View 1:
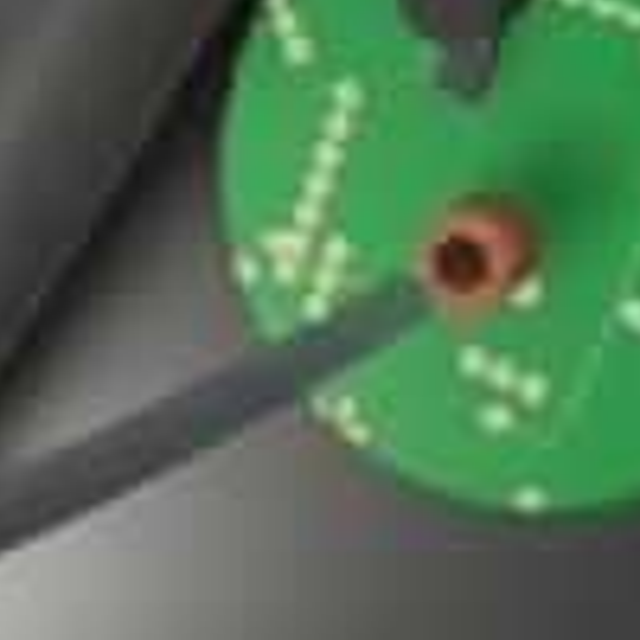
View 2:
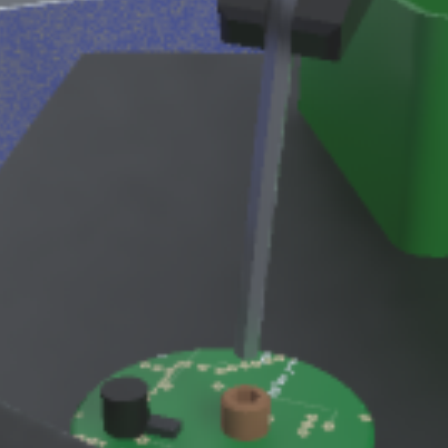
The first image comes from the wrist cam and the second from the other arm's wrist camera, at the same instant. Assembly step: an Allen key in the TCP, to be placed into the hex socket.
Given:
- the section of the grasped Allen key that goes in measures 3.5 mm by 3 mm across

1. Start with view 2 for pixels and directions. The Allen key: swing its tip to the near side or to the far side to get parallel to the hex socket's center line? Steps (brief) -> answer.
If it were straight, the Allen key would be seen about 61° from end-on
It's seen about 52° from end-on
Its rear end leans 61 - 52 = 9° to the near side, so its tip points to the far side
Answer: near side
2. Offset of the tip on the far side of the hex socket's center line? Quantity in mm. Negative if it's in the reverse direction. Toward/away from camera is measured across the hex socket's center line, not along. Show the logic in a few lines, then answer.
View 2: tip at x=246, y=354, hex socket at x=245, y=396
View 1: tip at x=410, y=297, hex socket at x=460, y=264
Let g be the gap along the axis, d the offset away from view 2's camera, and s the offset to the right in view 2
s ≈ 0.0 mm
In view 2 it looks 5.8 mm out along the axis: 0.85 g + 0.53 d = 5.8
In view 1 it looks 3.3 mm out along the axis: 0.48 g - 0.7 d + 0.53 s = 3.3
Solving: g = 6.8 mm, d = 0.0 mm
Answer: 0.0
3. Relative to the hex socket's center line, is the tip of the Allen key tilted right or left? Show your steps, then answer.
Tip at x=246, y=354
30 mm back along its center line: x=266, y=159
If it were straight, that would be at x=250, y=143
The difference has a component of 16.1 px right
At about 8.19 px/mm, that's 16.1 / 8.19 = 2.0 mm
Its rear end leans asin(2.0 / 30) = 4° that way, so its tip points left
Answer: left
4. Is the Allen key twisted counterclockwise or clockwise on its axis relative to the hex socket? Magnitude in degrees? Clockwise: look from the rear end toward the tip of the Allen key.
Hard to tell from this view: probably between 2 degrees clockwise and 26 degrees counterclockwise. I'd look again from closer, or from another side.
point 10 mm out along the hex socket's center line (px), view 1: x=387, y=315
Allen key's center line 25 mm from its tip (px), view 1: x=100, y=468
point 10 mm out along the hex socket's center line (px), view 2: x=246, y=333
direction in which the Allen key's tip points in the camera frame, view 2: [-0.14, 0.75, 0.64]
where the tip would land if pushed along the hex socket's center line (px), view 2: x=245, y=396
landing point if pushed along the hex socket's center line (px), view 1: x=458, y=263
